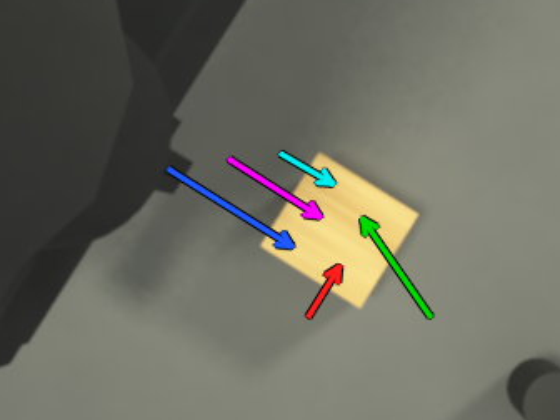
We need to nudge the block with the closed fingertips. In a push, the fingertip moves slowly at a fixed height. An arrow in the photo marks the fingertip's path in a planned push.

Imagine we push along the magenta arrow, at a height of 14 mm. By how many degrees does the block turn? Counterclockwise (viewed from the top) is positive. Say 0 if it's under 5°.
0
